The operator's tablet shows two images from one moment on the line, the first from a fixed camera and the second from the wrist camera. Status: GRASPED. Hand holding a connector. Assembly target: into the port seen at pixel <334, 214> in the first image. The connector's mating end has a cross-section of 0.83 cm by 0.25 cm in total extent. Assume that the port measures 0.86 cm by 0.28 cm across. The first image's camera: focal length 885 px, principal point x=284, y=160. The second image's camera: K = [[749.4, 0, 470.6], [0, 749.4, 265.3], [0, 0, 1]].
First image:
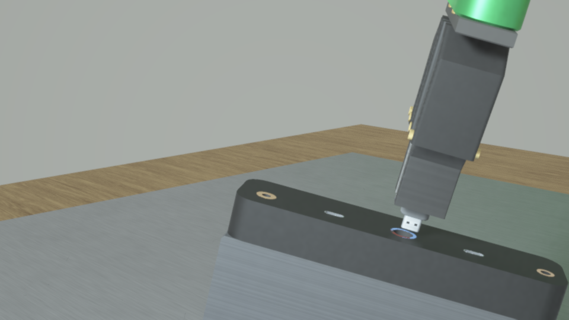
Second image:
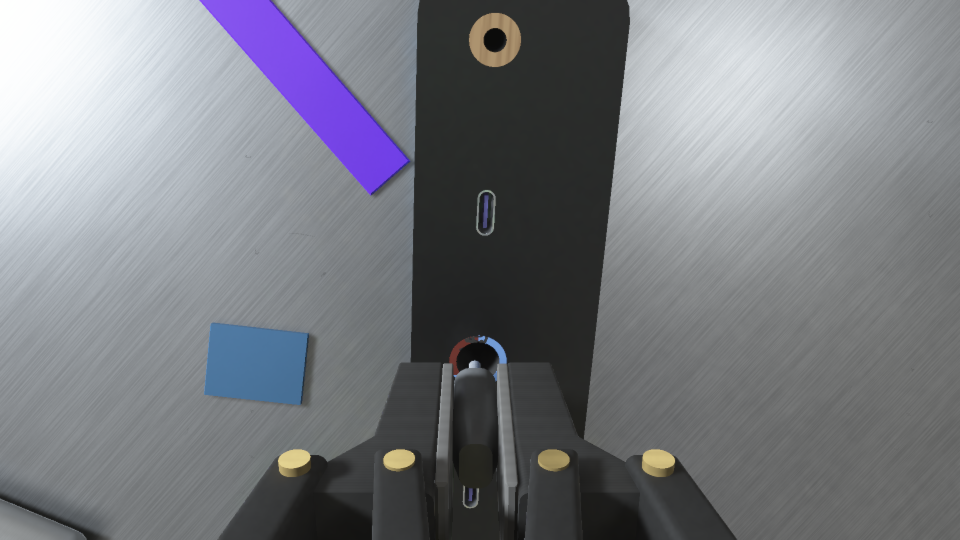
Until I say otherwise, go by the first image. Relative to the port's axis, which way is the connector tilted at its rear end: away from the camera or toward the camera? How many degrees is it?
Toward, 1.5°
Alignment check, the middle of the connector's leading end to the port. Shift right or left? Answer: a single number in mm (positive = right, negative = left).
-35.0
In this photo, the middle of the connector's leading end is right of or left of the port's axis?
Right
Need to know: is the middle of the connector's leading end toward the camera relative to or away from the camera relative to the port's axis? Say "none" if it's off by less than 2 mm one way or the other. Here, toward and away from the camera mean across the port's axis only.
none
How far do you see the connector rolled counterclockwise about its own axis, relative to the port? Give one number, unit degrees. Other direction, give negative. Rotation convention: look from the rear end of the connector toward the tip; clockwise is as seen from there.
+2.6
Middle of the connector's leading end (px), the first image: x=409, y=229
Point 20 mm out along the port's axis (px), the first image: x=344, y=173
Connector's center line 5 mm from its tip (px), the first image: x=412, y=219
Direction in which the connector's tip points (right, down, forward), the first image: [-0.25, 0.93, 0.27]
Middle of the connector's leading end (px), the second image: x=474, y=377
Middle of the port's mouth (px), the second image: x=485, y=213
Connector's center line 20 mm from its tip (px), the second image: x=475, y=432
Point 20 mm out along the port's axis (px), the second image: x=491, y=244
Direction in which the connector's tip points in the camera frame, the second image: [0.00, -0.37, 0.93]
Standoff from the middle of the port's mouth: 2.8 mm
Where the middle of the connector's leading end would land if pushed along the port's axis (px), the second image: x=474, y=371
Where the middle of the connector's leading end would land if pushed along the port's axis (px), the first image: x=408, y=235
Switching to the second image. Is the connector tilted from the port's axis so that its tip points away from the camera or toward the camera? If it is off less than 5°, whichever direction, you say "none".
none
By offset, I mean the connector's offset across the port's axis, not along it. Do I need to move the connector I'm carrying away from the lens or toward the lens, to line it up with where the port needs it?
I need to move it toward the lens.
